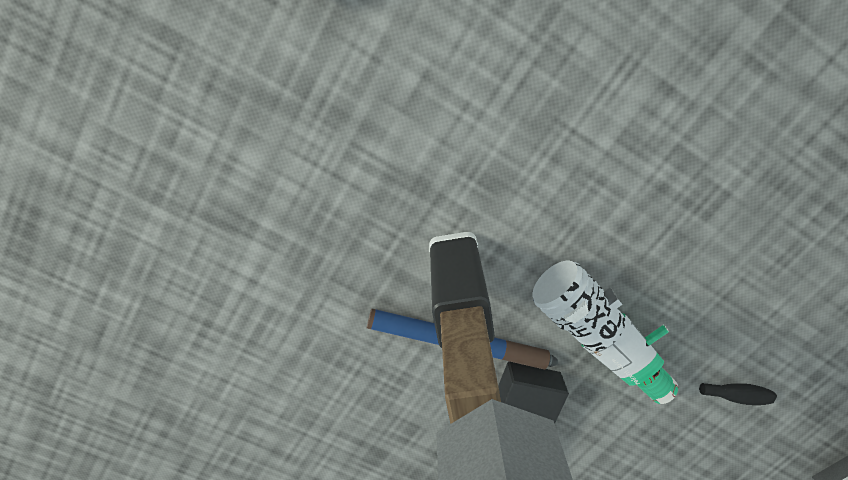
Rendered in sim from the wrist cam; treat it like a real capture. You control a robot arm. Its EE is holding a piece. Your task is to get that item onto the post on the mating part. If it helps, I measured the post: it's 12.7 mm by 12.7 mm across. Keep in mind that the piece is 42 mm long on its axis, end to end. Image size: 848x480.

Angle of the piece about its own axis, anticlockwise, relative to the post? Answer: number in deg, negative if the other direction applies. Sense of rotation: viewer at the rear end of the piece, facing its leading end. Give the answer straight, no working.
-3
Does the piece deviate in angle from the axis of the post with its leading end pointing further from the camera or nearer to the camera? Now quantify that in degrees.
4 deg further
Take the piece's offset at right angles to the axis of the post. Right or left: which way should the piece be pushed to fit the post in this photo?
It should be pushed to the left.
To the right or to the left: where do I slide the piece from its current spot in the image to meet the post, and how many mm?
To the left, 3.6 mm
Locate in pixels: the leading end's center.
(497, 451)
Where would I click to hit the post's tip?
(475, 414)
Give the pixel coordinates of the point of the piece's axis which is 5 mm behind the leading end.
(500, 469)
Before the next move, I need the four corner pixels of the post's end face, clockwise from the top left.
(449, 399), (495, 393), (500, 428), (456, 434)
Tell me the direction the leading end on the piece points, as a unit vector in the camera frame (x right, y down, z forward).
[0.00, -0.37, 0.93]
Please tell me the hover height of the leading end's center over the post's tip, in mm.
11.5
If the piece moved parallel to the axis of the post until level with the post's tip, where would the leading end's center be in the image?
(490, 413)
